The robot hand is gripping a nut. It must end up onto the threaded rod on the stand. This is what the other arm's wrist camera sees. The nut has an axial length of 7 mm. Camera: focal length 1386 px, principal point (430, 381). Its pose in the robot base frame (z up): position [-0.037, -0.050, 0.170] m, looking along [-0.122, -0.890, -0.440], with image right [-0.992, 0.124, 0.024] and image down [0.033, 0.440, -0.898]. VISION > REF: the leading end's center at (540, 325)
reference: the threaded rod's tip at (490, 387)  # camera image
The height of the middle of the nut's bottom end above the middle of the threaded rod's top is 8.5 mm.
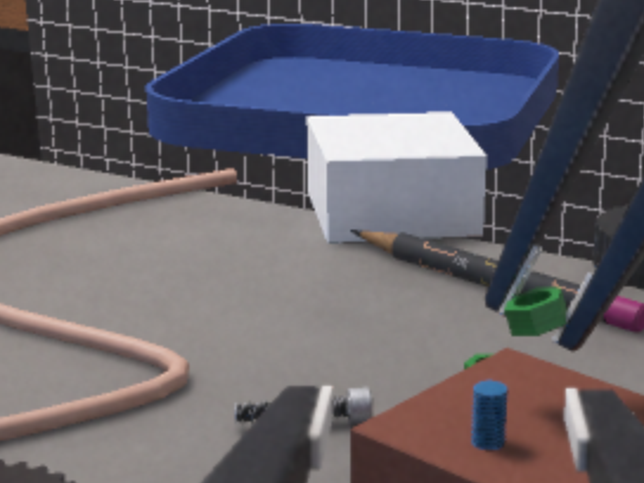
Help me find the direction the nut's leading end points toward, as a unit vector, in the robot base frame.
[-0.29, 0.13, -0.95]
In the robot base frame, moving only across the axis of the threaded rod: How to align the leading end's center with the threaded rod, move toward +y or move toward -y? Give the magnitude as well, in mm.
14.3 mm +y
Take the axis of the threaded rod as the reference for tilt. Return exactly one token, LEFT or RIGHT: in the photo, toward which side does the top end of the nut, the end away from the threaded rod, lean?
LEFT
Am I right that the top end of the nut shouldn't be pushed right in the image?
No
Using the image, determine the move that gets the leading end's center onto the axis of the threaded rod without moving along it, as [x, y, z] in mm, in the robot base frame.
[13.6, 14.3, 0.0]
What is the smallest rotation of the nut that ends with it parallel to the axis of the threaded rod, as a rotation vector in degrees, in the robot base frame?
[-8, -17, 0]
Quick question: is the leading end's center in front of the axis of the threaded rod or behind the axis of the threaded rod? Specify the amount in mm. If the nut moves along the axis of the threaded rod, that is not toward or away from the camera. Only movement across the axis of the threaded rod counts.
16.8 mm behind
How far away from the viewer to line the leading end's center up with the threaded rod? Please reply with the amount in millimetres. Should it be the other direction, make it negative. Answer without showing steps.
-16.8
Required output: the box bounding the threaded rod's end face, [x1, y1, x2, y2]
[473, 380, 507, 395]
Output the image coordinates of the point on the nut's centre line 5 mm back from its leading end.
(534, 305)
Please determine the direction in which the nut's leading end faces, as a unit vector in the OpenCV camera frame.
[0.28, 0.90, 0.34]
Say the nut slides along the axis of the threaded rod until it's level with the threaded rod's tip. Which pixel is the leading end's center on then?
(538, 358)
